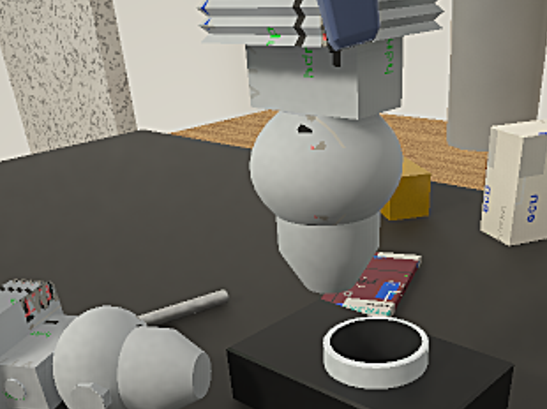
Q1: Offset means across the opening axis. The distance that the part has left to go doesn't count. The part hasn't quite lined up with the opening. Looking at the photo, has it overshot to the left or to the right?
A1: It has overshot to the left.

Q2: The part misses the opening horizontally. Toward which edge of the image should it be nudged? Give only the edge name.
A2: right

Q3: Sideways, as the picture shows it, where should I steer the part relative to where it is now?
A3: Further right

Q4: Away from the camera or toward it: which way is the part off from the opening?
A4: toward

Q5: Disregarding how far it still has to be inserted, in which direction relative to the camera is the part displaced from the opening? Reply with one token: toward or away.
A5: toward
